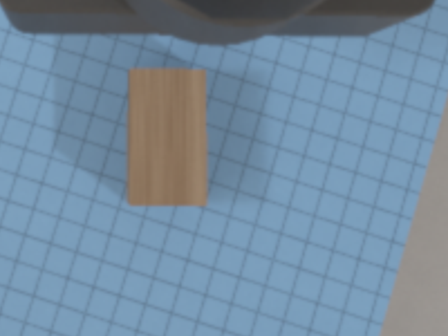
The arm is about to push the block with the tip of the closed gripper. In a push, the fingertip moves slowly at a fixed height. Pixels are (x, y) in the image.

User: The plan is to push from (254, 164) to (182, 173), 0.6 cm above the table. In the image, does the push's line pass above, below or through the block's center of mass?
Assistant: Below it

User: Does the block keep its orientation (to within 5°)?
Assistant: No
